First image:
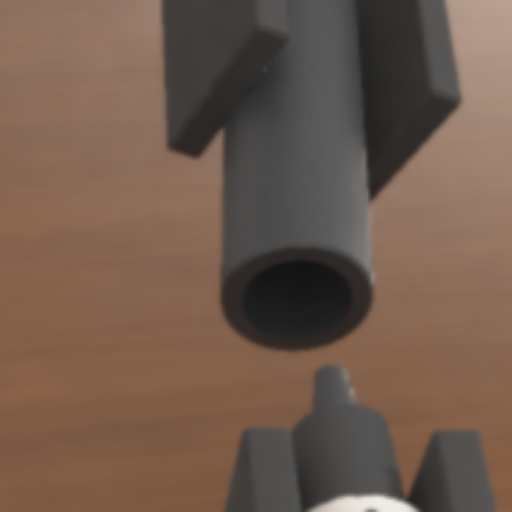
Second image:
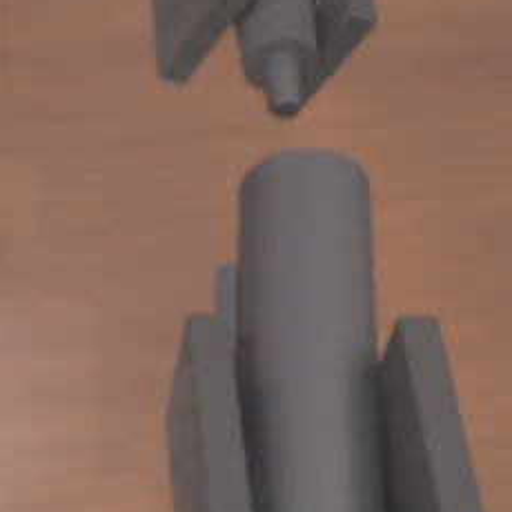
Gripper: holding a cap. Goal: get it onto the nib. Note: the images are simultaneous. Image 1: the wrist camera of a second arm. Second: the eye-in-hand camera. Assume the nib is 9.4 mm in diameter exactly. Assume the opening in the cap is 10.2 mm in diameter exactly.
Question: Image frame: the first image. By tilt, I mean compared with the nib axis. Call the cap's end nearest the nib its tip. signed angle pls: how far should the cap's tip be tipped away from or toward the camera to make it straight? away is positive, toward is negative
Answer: +3°
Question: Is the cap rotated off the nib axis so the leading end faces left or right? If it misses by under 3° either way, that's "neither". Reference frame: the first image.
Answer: left
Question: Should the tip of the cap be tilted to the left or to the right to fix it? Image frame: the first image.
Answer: The tip should be tilted to the right.
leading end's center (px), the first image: [296, 300]
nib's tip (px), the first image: [329, 374]
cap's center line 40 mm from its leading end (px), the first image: [290, 38]
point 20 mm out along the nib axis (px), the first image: [305, 215]
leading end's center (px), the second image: [303, 190]
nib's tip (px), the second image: [286, 110]
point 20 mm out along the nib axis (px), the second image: [306, 253]
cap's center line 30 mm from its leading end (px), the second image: [307, 424]
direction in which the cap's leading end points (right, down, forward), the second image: [0.10, -0.85, 0.52]
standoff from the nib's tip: 10 mm
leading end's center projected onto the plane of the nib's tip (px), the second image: [293, 121]
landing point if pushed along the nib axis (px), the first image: [308, 383]
